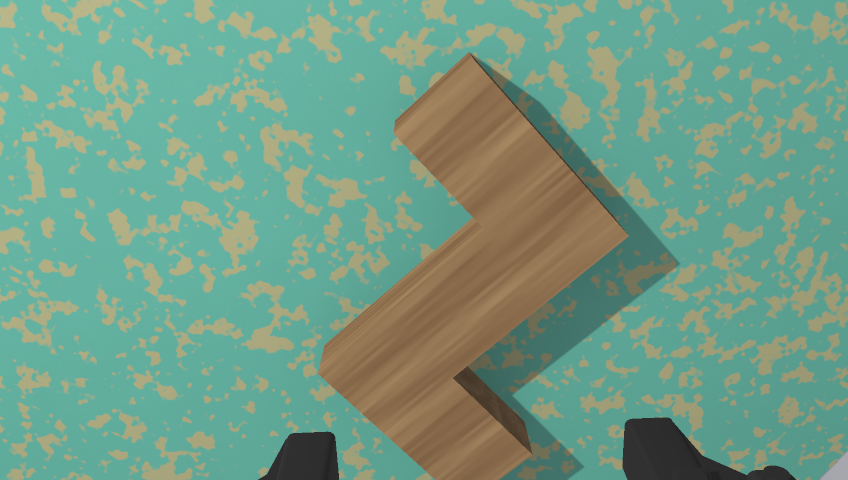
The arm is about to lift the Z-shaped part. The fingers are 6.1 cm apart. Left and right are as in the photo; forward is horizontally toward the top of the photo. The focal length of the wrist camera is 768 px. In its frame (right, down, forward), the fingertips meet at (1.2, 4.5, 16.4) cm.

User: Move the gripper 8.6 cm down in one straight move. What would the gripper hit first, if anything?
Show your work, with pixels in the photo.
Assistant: Path of the gripper's tip: (480, 450) to (457, 288)
Height above the table: 9.0 cm to 0.4 cm
After 7.3 cm, a finger hits the Z-shaped part at (565, 285).
Answer: The Z-shaped part

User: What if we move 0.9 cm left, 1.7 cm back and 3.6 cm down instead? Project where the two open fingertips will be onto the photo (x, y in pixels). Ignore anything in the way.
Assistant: (320, 428) and (549, 419)
